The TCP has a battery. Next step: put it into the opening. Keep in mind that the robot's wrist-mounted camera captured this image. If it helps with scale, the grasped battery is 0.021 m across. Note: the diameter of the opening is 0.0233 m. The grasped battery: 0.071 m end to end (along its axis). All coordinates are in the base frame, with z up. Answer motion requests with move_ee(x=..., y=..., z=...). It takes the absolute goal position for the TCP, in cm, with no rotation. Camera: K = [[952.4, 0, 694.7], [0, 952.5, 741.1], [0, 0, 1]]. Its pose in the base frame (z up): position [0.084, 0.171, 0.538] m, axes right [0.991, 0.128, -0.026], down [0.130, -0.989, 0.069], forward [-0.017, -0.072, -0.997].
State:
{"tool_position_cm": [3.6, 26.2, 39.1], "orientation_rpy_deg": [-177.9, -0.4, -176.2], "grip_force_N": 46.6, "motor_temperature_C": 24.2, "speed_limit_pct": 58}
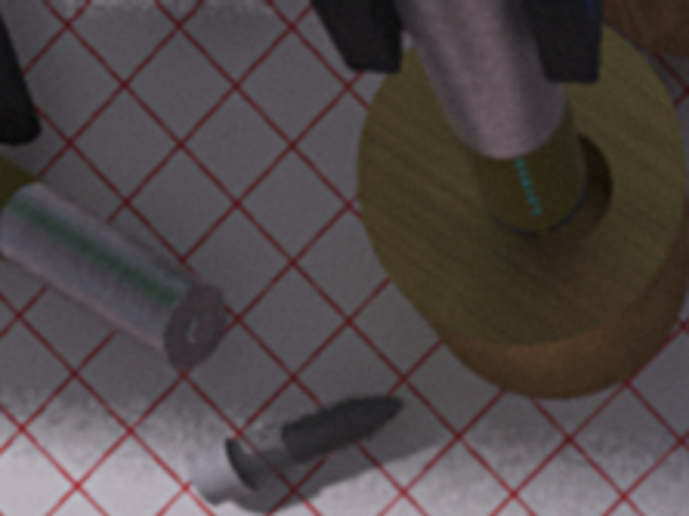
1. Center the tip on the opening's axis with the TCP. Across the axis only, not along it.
move_ee(x=3.9, y=26.5, z=39.1)
